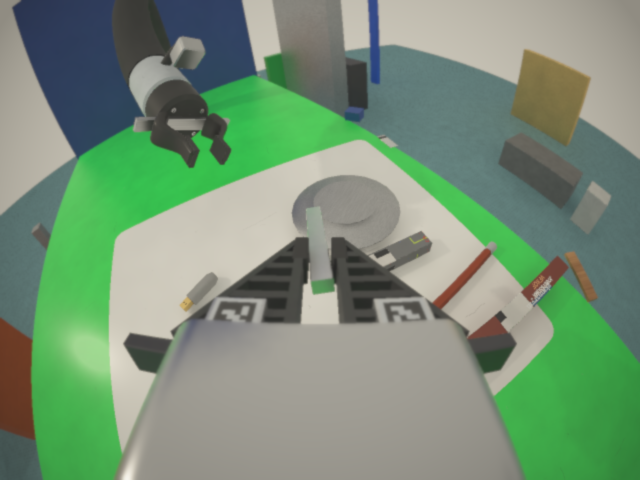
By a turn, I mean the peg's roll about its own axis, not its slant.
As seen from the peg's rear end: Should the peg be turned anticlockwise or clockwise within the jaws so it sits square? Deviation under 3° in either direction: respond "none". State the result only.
clockwise
